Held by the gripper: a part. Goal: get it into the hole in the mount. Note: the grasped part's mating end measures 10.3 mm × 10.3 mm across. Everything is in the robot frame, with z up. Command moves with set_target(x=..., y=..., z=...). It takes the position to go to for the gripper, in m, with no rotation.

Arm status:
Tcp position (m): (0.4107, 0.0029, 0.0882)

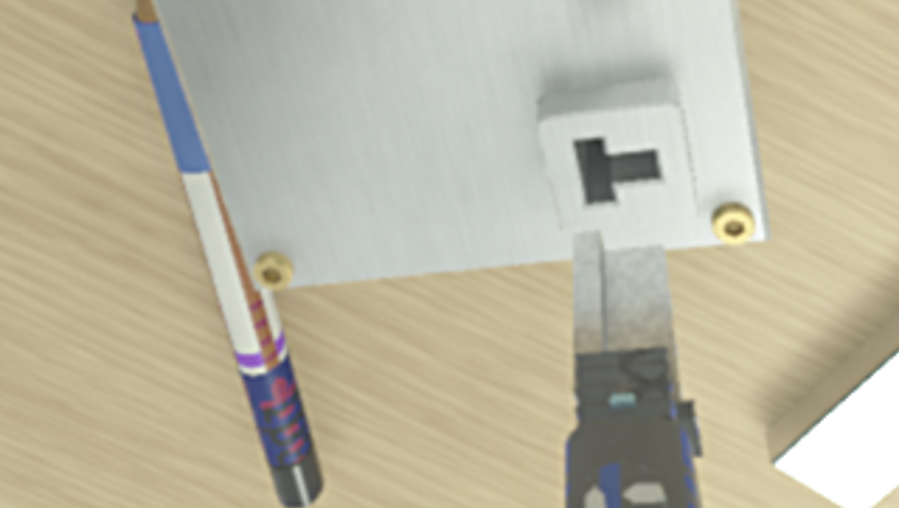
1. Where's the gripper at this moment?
(0.4107, 0.0029, 0.0882)
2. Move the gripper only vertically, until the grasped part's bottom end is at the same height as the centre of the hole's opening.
set_target(x=0.4107, y=0.0029, z=0.0616)
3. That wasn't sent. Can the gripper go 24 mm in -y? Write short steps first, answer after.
Now at (0.4107, 0.0029, 0.0882)
Move by (0.0000, -0.0240, 0.0000)
x: 0.4107 + 0.0000 = 0.4107
y: 0.0029 - 0.0240 = -0.0211
z: 0.0882 + 0.0000 = 0.0882
Answer: set_target(x=0.4107, y=-0.0211, z=0.0882)
